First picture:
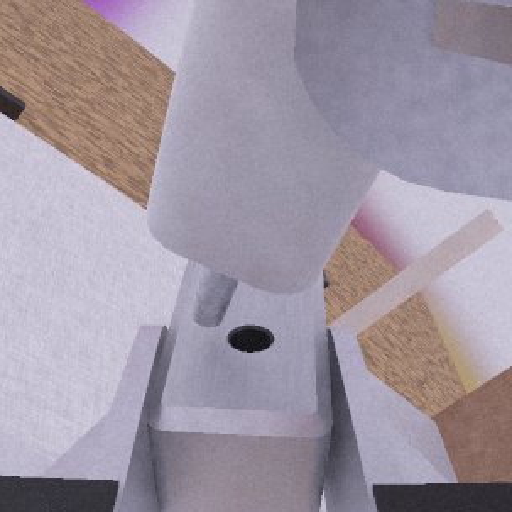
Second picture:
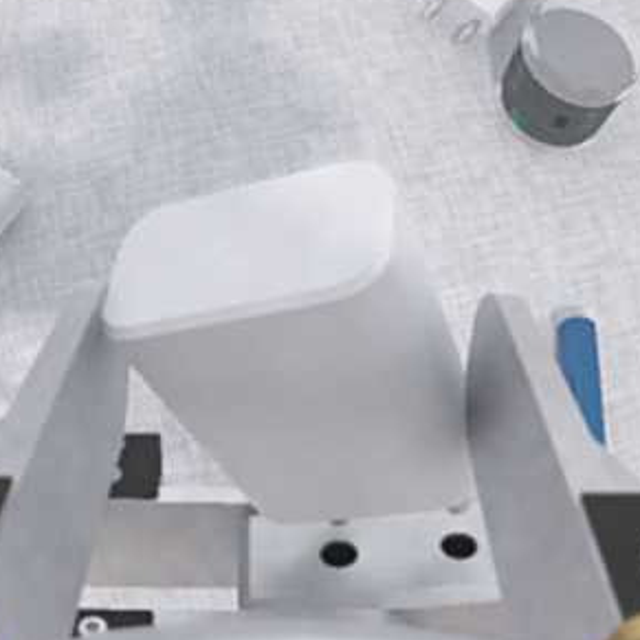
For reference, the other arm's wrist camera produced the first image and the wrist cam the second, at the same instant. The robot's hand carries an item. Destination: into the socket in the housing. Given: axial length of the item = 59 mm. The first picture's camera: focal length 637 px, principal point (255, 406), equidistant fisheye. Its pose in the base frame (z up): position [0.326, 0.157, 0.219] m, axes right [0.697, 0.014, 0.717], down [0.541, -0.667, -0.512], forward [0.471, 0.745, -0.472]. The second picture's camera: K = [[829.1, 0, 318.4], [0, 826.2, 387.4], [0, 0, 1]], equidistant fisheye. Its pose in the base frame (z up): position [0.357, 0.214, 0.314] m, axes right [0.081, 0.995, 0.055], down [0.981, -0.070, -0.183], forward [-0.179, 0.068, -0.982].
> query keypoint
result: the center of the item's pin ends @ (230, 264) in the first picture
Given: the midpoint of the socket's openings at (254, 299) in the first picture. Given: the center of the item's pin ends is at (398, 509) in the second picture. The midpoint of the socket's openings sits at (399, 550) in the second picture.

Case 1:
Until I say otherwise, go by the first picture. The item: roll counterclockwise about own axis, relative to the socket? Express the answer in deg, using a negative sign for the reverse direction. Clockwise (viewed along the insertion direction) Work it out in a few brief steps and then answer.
Across its leading end, its midline runs from (216, 258) to (244, 270)
Matched to the socket, that would run from (215, 260) to (244, 268)
So it's rolled about 12° clockwise
Final answer: -12
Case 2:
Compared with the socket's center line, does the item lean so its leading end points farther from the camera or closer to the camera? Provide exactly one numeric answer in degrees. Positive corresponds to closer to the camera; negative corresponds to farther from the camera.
-22
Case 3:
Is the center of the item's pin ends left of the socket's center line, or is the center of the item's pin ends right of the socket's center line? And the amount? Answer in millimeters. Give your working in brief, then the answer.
Leading end at (230, 264), socket at (254, 299)
Gap along the axis ≈ 5.5 mm
Pushed straight in, it lands at (230, 298)
Its miss has a component of 24.1 px left
Scale that way ≈ 7.02 px/mm
Offset = 24.1 / 7.02 = 3.4 mm
Final answer: 3.4 mm left
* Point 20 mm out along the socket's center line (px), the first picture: (257, 166)
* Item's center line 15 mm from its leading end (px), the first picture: (259, 189)
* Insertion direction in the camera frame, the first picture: [-0.02, 0.74, 0.67]
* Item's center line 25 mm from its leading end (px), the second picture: (346, 423)
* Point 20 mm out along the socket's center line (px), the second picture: (405, 451)
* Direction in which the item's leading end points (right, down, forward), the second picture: [0.35, 0.57, 0.74]
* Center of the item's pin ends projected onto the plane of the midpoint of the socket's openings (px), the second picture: (397, 534)
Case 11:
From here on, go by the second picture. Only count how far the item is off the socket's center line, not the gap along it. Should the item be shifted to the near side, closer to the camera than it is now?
Yes
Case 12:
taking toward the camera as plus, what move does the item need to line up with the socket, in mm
+3.4 mm
